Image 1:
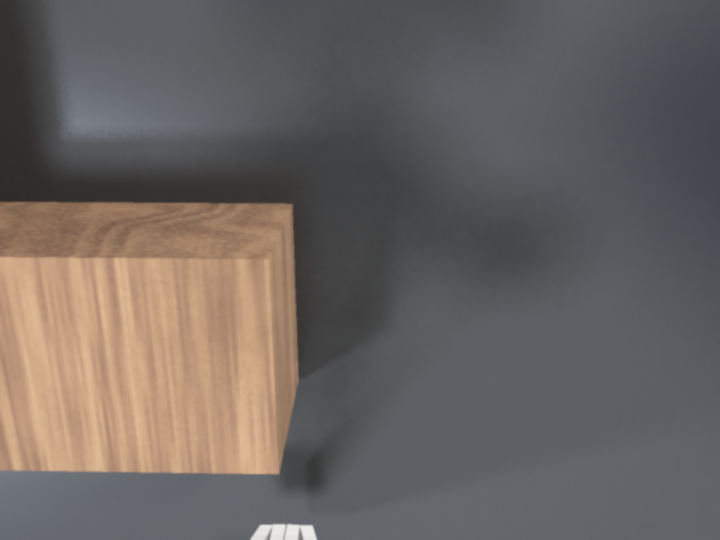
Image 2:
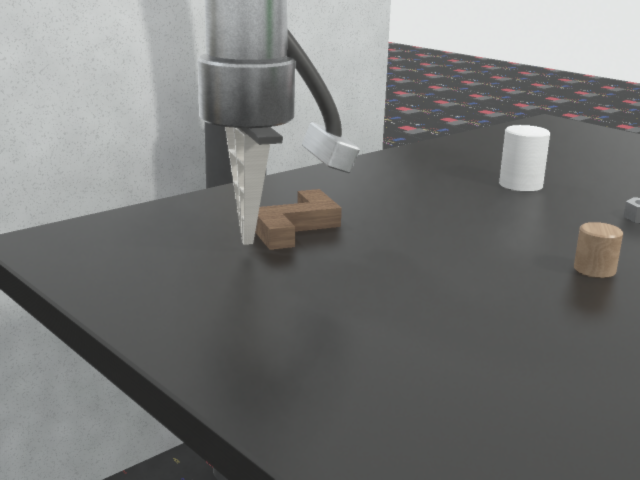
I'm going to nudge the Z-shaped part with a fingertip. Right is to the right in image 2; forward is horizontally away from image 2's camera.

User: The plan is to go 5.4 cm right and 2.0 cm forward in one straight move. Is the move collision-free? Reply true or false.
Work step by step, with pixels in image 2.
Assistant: Path of the gripper's tip: [247, 242] to [309, 236]
Height above the table: 0.8 cm to 0.8 cm
After 1.6 cm, a finger hits the Z-shaped part at [270, 228].
Answer: false
